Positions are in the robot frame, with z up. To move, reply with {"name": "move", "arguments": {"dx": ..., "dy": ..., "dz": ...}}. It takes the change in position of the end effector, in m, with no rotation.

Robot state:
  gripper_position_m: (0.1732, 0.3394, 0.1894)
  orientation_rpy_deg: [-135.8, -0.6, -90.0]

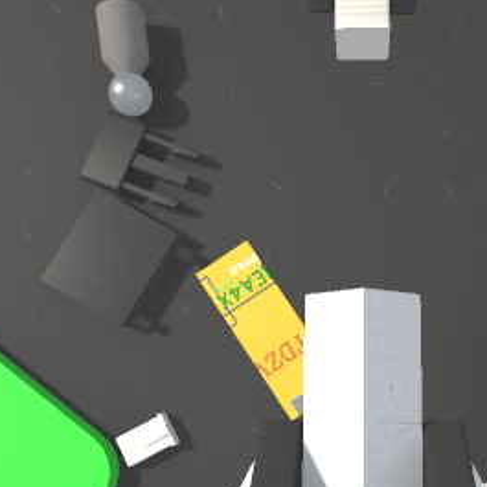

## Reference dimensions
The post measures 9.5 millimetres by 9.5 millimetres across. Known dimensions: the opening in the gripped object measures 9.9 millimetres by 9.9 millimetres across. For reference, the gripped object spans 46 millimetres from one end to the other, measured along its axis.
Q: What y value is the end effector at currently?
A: 0.3394 m
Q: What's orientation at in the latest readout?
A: [-135.8, -0.6, -90.0]
